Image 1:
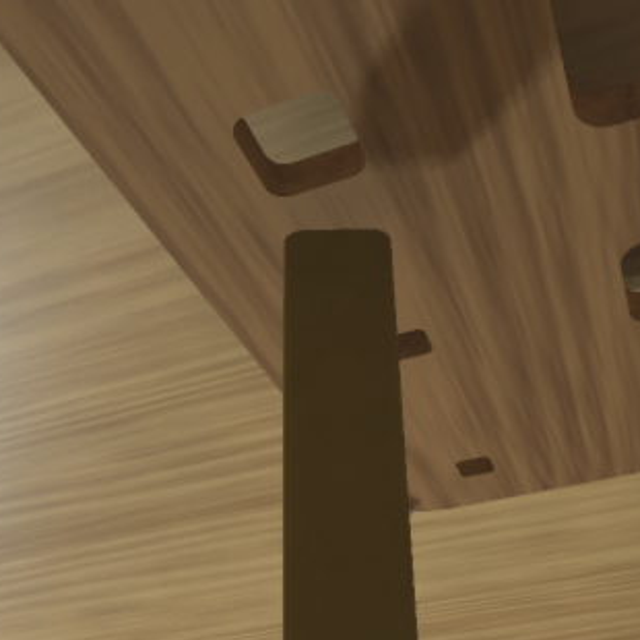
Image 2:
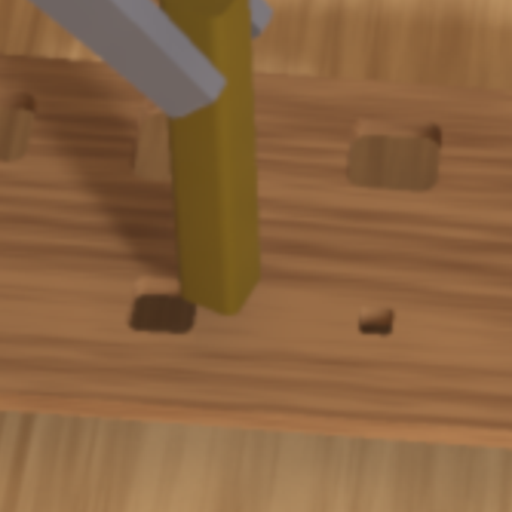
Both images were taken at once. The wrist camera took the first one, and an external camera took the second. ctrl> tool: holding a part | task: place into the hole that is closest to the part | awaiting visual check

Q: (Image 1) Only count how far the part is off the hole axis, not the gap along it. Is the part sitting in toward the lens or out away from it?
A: out
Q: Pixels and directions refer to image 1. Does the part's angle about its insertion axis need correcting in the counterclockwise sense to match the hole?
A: Yes.
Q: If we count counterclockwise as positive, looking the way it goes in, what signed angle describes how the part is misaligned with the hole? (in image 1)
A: -21°
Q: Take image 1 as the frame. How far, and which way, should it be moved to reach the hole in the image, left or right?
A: 4.4 mm left
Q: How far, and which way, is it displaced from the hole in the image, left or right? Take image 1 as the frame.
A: 4.4 mm right
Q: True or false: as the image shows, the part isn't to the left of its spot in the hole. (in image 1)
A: True
